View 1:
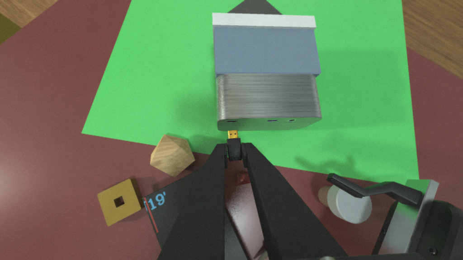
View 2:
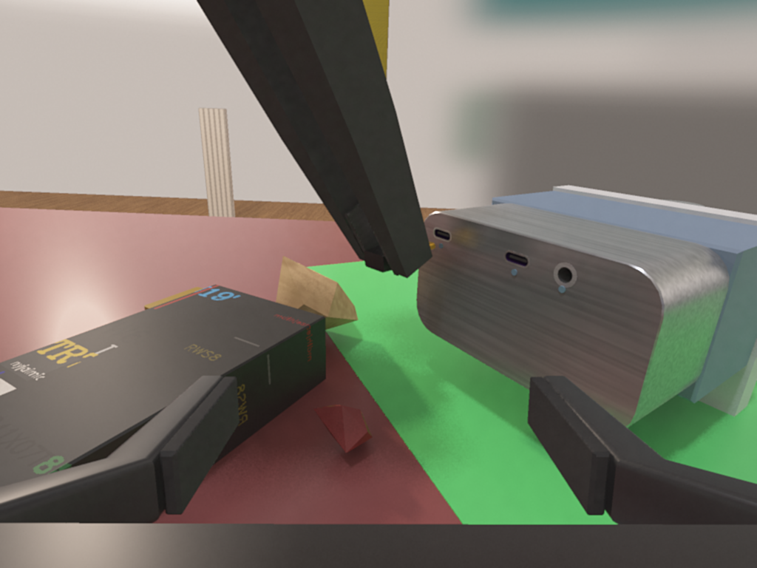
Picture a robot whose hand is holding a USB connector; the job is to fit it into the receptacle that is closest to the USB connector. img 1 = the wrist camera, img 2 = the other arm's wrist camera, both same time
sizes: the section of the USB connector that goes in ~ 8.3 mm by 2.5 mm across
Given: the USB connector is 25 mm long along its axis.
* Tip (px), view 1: [232, 130]
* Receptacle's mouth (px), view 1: [232, 121]
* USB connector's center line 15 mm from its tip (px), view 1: [234, 148]
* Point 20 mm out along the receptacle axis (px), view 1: [232, 145]
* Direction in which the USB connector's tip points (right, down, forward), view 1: [-0.09, -0.99, 0.13]
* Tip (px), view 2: [427, 244]
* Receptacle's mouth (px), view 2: [442, 234]
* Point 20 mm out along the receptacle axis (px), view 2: [399, 241]
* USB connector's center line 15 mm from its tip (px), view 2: [396, 254]
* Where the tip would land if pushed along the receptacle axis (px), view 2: [442, 241]
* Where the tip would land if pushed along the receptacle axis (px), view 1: [232, 122]

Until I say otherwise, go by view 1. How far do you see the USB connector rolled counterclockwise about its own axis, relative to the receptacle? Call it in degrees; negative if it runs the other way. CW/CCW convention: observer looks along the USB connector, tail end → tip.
3

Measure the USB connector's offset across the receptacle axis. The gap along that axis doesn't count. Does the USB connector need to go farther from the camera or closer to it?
Closer to the camera, by 2.7 mm.

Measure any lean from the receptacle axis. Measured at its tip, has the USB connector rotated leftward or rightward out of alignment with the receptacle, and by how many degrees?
Leftward, 3°

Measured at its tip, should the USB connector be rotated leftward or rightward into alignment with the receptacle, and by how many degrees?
Rightward, 3°

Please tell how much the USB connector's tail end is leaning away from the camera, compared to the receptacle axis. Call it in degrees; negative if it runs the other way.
5

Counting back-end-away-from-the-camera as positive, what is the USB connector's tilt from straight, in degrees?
5 degrees
